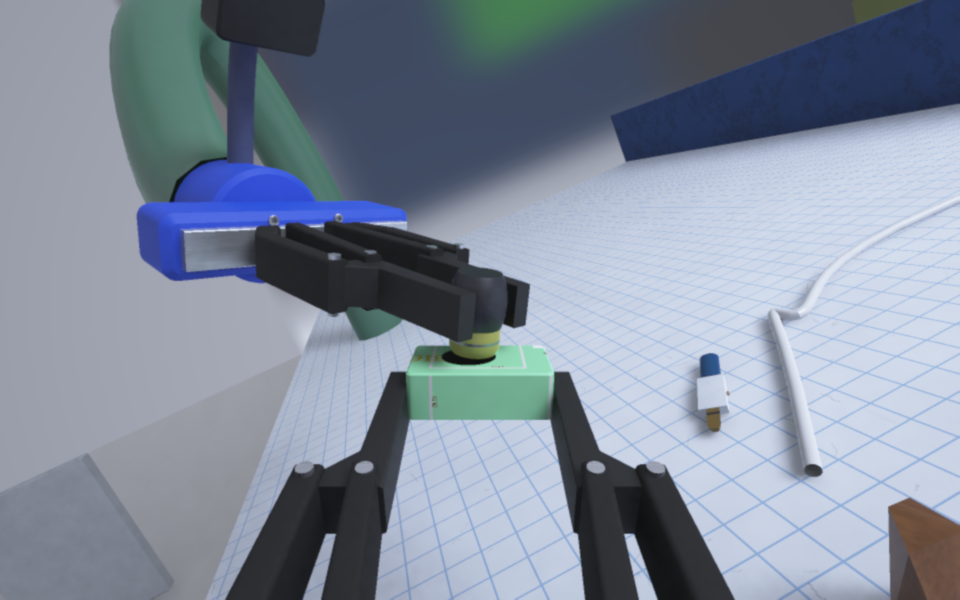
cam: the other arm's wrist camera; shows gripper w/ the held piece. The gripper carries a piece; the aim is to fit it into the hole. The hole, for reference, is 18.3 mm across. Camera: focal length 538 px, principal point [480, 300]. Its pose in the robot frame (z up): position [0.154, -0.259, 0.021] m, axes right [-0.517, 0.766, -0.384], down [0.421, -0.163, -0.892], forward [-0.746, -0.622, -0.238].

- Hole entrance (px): [468, 356]
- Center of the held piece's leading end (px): [473, 350]
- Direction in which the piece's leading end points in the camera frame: [-0.09, 0.96, 0.27]
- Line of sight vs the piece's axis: 69°
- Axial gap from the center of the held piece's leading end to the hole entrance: 1.7 mm
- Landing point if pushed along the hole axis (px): [473, 354]

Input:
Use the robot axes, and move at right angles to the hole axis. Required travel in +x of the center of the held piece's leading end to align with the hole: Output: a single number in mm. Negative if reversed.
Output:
2.3

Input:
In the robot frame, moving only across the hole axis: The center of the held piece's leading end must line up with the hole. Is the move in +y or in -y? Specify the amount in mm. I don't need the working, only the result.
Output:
-y, 0.3 mm

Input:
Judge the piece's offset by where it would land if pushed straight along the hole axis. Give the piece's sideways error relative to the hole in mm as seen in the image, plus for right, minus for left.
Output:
+1.7 mm

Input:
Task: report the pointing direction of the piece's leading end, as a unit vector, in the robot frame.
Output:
[0.24, -0.39, -0.89]

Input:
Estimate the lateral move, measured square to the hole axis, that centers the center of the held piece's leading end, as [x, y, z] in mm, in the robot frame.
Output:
[2.3, -0.3, 0.7]

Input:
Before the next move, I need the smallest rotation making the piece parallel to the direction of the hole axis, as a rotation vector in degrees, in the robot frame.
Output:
[6, 0, 1]

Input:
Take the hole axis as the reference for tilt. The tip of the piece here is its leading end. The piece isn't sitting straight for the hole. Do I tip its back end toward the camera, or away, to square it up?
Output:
Away

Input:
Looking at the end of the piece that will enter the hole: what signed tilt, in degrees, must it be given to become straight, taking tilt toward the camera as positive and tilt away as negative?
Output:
3°

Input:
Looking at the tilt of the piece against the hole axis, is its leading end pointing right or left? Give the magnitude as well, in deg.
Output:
Left, 5°

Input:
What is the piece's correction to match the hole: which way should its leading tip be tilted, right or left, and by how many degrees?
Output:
Right, 5 degrees
